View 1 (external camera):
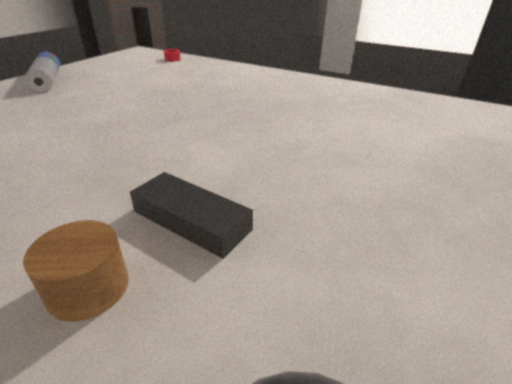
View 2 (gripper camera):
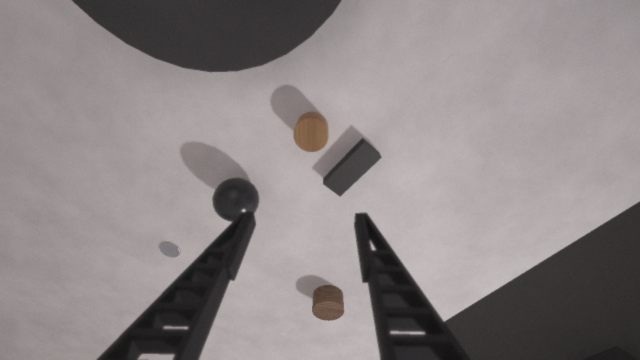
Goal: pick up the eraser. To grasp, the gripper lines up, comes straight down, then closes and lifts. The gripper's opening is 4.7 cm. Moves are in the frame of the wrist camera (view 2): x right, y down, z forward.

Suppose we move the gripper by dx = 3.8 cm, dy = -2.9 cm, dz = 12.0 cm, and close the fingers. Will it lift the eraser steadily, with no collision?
Yes

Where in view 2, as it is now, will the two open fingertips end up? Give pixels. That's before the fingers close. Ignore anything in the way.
[327, 168] and [376, 169]

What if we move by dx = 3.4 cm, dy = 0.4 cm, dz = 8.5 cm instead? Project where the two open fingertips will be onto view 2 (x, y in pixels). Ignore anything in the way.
[323, 206] and [381, 207]

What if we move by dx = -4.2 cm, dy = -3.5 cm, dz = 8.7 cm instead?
[232, 160] and [289, 160]

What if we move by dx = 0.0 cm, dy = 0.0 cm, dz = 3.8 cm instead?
[271, 208] and [345, 209]

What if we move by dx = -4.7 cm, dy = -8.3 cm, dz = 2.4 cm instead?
[184, 67] and [265, 67]
